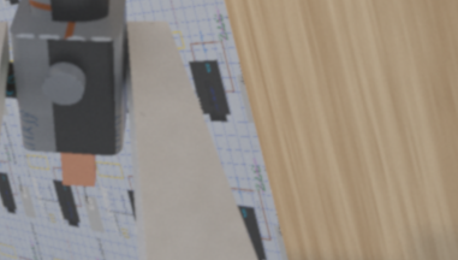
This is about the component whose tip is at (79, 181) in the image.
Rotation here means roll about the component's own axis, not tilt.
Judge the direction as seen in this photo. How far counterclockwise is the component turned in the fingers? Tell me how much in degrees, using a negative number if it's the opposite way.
-7
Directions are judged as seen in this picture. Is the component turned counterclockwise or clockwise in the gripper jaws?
Clockwise
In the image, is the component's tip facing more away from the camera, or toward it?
Away
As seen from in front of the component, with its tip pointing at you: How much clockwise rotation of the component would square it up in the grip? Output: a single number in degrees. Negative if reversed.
7
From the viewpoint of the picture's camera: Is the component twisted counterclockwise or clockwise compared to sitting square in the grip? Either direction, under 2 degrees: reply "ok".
Clockwise
